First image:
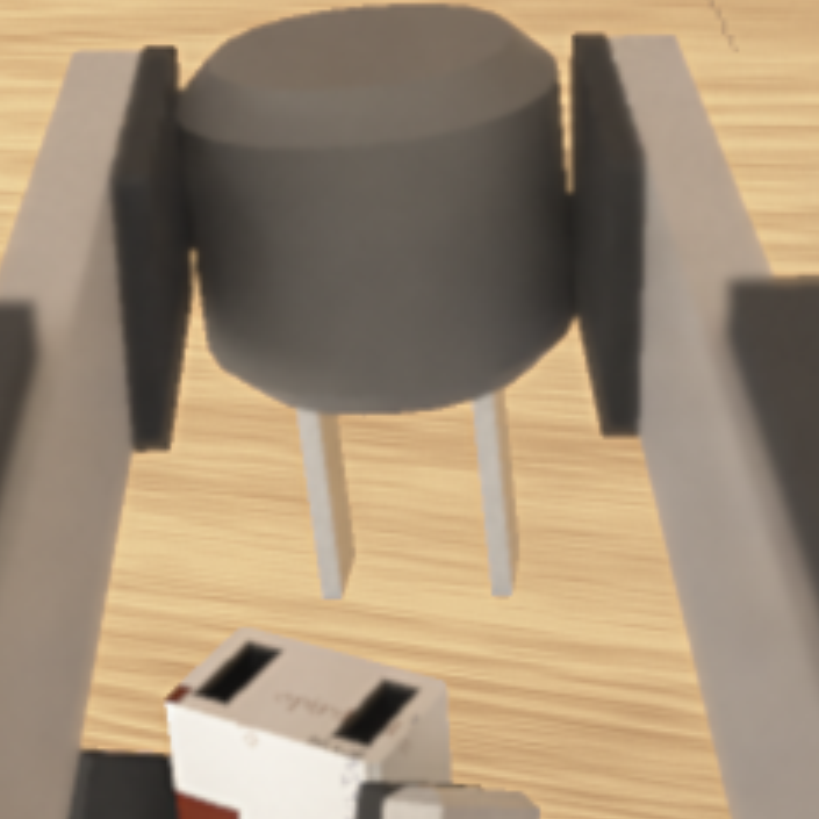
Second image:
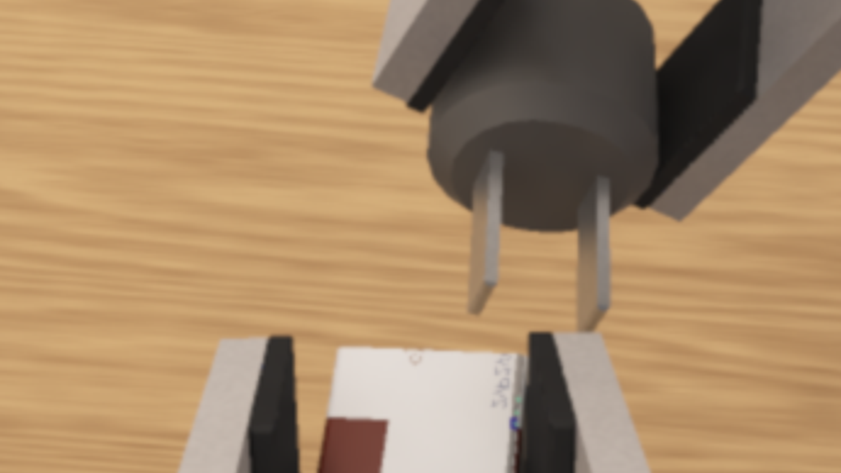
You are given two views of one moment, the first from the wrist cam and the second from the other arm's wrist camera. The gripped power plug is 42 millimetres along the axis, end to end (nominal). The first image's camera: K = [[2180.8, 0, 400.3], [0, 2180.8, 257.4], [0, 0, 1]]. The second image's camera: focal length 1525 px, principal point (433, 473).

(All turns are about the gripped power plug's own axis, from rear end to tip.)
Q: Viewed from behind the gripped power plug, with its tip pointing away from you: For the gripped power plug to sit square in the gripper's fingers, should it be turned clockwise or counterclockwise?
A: counterclockwise
